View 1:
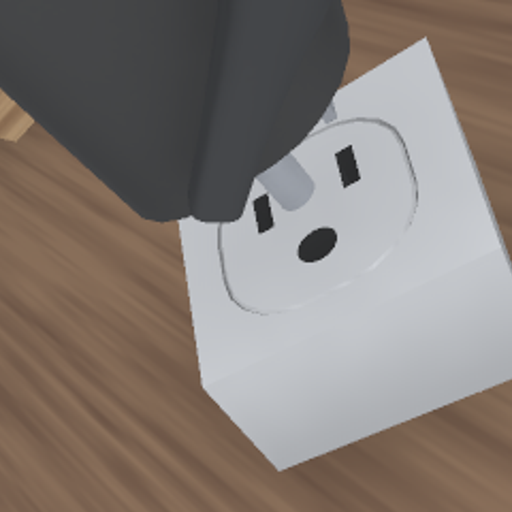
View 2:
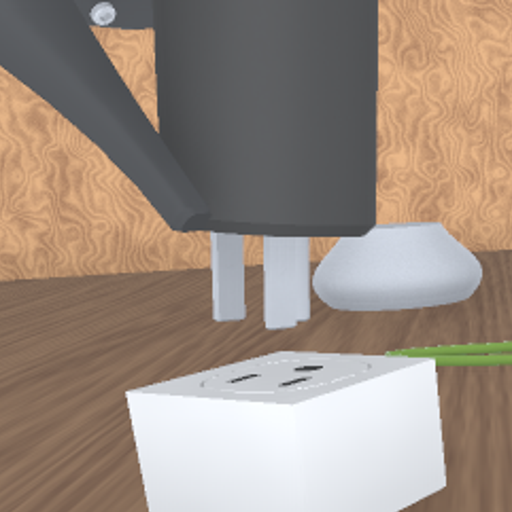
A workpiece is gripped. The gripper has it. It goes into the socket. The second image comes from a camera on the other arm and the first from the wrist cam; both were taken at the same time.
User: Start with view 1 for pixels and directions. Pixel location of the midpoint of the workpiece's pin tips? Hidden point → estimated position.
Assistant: (291, 163)
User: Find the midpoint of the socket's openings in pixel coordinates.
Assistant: (310, 215)
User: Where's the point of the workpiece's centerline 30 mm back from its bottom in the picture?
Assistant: (164, 9)
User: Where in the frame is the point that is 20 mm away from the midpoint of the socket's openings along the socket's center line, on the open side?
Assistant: (248, 114)
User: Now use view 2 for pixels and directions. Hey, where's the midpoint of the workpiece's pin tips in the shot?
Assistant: (275, 322)
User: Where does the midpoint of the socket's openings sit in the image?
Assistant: (287, 374)
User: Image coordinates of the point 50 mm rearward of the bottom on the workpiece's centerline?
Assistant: (269, 31)
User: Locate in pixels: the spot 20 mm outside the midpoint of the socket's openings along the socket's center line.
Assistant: (272, 267)
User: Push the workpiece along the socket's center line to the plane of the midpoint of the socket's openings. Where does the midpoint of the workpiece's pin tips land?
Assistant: (282, 374)
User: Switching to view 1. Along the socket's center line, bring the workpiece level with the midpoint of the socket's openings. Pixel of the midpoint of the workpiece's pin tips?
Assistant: (319, 210)
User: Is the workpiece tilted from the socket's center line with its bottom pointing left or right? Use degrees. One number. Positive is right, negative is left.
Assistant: 6
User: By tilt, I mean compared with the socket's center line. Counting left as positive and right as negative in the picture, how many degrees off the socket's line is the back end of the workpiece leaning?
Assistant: 6°
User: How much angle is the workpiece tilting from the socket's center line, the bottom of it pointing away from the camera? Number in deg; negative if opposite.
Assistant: 4
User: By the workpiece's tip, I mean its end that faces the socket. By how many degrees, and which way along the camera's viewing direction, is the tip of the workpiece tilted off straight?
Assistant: 4° away from the camera
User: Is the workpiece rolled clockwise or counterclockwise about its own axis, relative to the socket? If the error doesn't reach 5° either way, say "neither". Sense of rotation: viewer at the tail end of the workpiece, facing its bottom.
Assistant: neither
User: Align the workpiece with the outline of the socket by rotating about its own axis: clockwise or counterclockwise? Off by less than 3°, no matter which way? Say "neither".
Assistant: neither
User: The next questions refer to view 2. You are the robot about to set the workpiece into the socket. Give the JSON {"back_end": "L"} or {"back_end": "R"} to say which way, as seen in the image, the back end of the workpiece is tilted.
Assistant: {"back_end": "R"}
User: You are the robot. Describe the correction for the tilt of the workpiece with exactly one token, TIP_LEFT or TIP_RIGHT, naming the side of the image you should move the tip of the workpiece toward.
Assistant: TIP_RIGHT
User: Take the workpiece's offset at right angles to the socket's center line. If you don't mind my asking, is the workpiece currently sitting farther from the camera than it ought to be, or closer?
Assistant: farther
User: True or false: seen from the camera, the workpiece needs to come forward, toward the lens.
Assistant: True
